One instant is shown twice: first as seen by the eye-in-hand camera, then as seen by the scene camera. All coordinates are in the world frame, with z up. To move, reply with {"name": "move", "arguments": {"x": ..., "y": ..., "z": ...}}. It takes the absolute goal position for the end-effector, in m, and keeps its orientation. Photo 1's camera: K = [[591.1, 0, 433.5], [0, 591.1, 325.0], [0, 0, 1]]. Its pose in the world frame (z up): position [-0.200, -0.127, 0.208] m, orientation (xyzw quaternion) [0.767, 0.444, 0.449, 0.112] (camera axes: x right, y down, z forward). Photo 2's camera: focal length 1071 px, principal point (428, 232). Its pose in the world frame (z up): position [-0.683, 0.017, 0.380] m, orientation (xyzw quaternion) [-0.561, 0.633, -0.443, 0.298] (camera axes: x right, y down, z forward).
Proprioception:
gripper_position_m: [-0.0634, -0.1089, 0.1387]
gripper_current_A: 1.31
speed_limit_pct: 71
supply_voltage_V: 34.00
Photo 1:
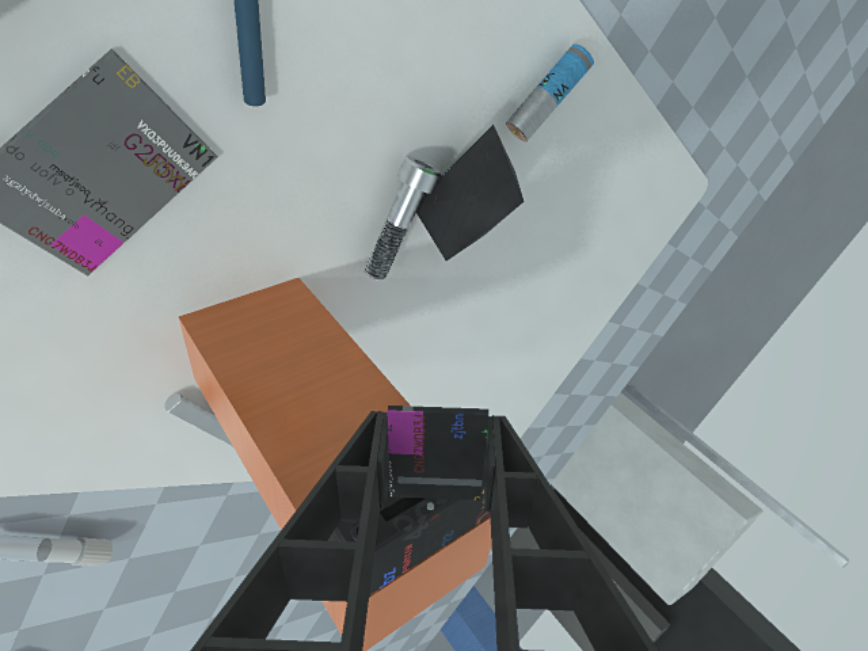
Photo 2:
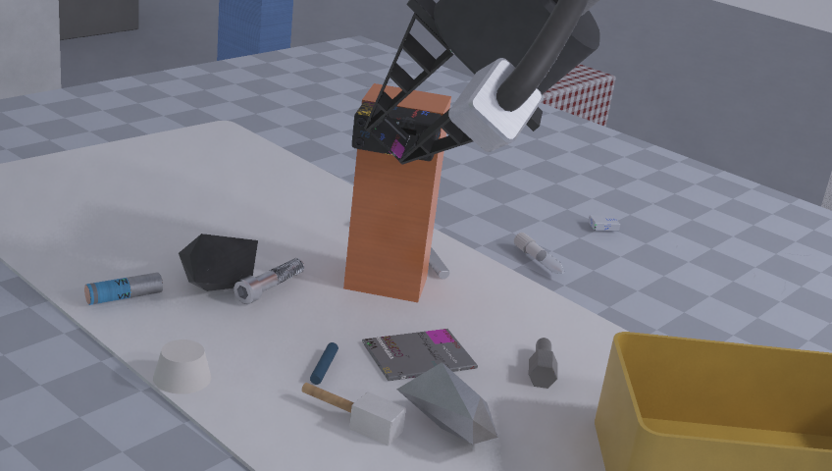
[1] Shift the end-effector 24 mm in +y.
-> {"name": "move", "arguments": {"x": -0.0634, "y": -0.0849, "z": 0.1387}}
